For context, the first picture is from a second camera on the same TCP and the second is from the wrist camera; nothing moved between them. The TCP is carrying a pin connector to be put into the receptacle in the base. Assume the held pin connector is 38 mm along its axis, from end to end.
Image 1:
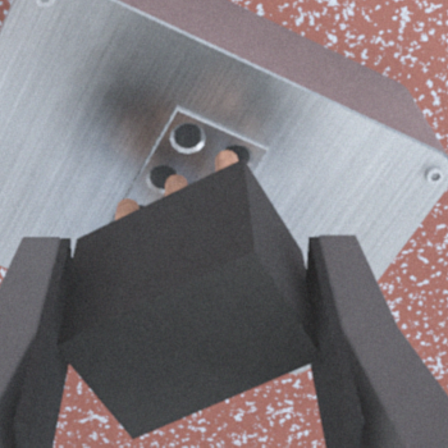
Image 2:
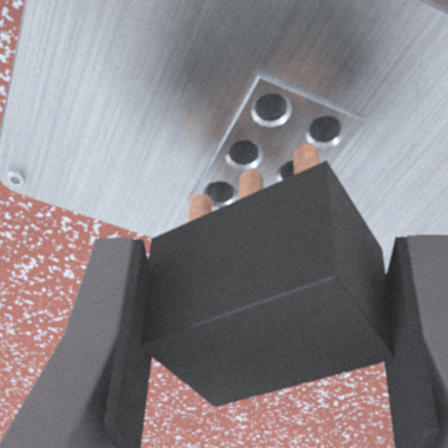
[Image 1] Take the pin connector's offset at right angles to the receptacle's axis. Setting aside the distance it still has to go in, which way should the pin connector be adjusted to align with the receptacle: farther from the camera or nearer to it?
Farther
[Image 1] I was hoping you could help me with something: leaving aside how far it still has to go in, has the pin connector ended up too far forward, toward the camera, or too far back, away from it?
forward
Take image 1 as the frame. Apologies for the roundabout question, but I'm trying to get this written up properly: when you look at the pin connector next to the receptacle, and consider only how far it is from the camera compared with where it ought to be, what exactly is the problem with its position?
It's too close to the camera
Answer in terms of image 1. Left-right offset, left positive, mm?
-0.7 mm
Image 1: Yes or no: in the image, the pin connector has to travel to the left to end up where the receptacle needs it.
Yes
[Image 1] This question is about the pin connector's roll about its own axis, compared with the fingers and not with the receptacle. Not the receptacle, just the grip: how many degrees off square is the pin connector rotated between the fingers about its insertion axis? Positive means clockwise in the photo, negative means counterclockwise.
-29.6°
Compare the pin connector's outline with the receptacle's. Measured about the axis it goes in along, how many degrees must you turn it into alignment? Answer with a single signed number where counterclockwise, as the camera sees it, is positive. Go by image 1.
+33.4 degrees
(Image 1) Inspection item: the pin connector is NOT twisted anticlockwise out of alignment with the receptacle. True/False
True
